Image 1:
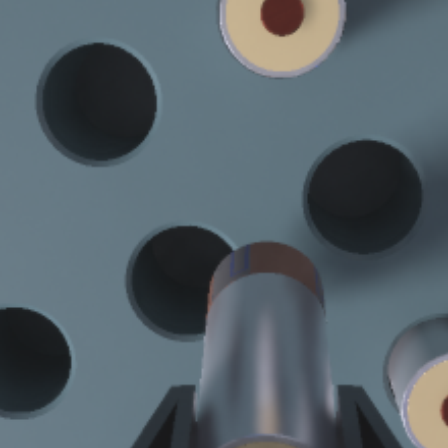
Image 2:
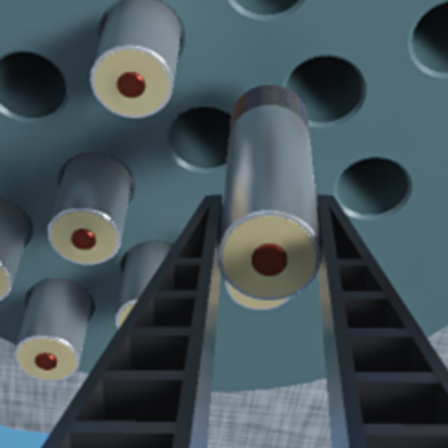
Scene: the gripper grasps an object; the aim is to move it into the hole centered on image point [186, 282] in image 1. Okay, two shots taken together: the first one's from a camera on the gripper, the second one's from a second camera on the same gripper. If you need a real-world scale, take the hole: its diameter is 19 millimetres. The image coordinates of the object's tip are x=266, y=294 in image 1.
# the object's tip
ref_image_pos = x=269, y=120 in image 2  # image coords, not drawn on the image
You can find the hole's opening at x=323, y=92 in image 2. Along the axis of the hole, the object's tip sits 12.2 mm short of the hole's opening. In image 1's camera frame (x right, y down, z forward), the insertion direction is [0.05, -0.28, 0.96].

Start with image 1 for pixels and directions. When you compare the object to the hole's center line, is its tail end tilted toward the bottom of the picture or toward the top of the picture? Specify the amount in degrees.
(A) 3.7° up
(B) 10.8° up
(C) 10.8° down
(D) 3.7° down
C
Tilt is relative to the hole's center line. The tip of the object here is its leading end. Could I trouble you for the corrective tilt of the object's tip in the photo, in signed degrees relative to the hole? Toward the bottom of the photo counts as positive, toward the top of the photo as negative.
+10.8°
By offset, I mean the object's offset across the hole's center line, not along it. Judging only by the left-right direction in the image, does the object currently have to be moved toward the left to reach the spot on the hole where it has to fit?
Yes
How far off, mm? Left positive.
-13.5 mm
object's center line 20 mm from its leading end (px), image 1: x=266, y=345
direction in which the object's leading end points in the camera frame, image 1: [0.04, -0.45, 0.89]
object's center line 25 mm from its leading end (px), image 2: x=269, y=164
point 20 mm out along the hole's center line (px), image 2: x=328, y=137
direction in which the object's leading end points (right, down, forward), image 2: [0.04, -0.45, 0.89]
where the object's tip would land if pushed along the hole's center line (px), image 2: x=269, y=94
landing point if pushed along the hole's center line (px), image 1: x=266, y=279
